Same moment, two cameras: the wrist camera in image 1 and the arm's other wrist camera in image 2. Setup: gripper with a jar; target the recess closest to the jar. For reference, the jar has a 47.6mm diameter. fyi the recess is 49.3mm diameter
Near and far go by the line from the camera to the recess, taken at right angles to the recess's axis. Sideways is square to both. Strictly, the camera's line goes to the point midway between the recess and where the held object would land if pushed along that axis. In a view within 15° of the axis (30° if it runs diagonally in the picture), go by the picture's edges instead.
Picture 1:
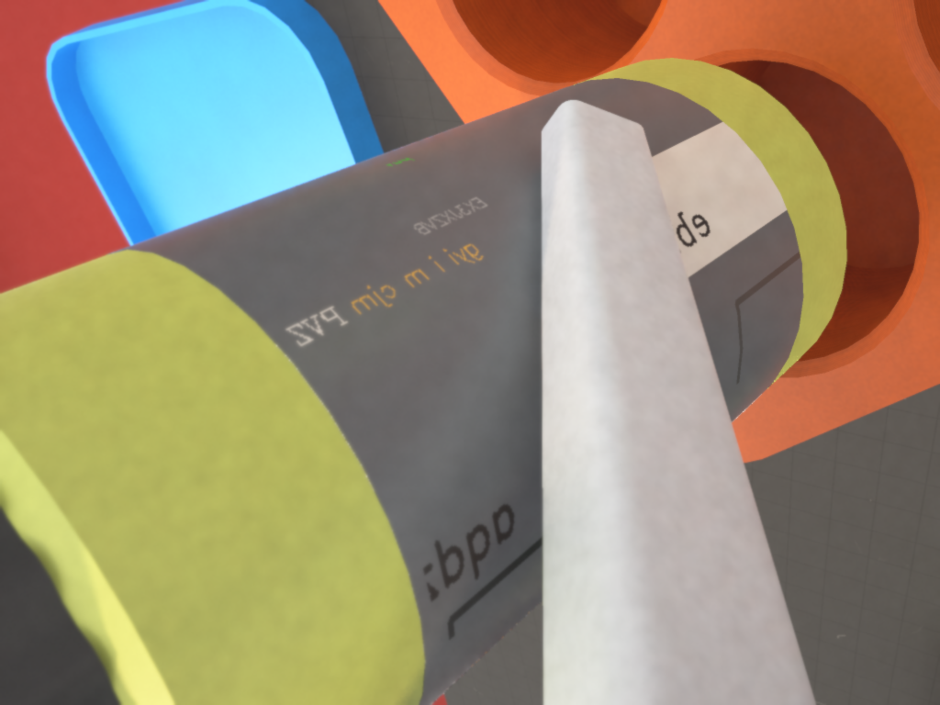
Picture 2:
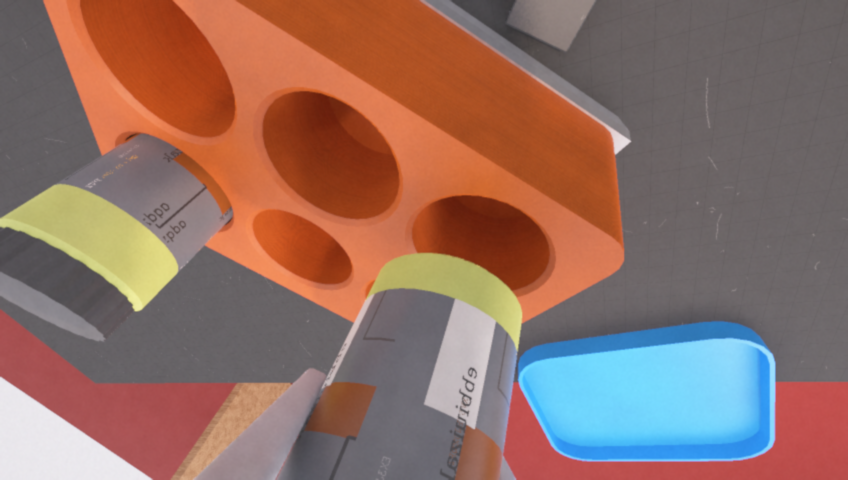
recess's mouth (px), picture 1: [749, 224]
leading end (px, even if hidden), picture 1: [682, 229]
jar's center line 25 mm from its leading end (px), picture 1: [578, 293]
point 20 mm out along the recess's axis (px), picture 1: [683, 267]
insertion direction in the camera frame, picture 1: [0.66, -0.40, 0.63]
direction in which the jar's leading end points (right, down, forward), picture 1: [0.66, -0.40, 0.63]
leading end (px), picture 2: [447, 299]
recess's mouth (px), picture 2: [475, 253]
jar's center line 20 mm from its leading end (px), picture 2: [430, 354]
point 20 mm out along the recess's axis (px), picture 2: [463, 299]
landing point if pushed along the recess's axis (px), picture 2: [461, 255]
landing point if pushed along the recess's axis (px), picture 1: [748, 189]

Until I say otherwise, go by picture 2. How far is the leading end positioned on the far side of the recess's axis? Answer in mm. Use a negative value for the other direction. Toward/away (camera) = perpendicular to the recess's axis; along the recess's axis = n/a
3

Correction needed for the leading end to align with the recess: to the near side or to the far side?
near side

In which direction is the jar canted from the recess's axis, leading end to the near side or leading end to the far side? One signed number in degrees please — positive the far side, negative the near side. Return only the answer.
0

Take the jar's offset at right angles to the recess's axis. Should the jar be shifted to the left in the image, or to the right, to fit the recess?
It should be shifted to the right.

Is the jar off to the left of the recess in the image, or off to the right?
It's off to the left.

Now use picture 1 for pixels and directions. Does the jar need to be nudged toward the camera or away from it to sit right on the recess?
Away from it

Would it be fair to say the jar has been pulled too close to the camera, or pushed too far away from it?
pulled
